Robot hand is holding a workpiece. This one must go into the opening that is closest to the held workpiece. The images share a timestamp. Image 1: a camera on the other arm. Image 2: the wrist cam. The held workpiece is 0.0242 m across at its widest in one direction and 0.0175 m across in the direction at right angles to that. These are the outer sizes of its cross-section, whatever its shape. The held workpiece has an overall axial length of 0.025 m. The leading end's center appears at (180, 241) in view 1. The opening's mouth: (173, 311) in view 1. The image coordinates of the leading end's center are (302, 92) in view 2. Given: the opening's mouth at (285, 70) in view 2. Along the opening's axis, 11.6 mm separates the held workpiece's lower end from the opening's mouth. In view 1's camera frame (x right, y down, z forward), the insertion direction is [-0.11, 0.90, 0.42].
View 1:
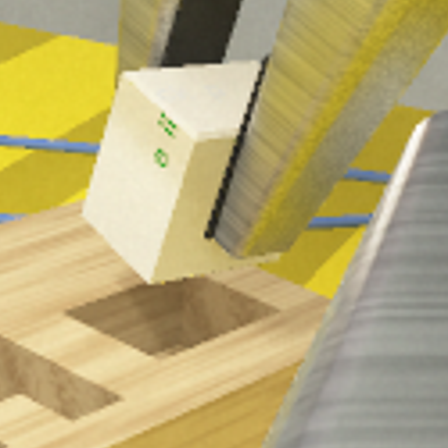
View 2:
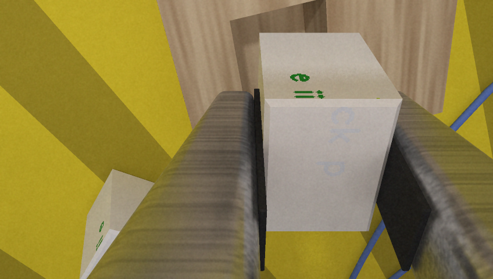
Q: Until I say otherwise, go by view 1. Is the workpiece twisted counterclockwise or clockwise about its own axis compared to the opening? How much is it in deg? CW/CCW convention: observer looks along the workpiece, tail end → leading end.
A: clockwise, 9.0°
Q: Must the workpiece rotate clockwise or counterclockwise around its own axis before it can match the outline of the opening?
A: counterclockwise
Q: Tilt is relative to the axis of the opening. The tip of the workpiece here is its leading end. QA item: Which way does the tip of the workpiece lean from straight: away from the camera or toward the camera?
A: The tip leans 9.1° away from the camera.
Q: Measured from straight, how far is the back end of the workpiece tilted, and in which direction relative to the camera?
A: 9.1°, toward the camera
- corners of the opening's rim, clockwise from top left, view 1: (60, 312), (185, 267), (283, 310), (159, 361)
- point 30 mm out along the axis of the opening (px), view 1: (188, 122)
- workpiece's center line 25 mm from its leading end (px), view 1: (227, 96)
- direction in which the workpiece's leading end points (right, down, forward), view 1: [-0.31, 0.79, 0.53]
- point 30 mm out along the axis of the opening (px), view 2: (348, 141)
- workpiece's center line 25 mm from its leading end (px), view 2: (323, 175)
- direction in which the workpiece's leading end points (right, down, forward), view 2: [0.00, -0.57, 0.82]
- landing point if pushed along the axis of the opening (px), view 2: (283, 70)
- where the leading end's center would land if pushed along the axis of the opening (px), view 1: (174, 312)
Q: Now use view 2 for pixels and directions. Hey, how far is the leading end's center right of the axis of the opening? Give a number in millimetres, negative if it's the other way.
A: -0.5
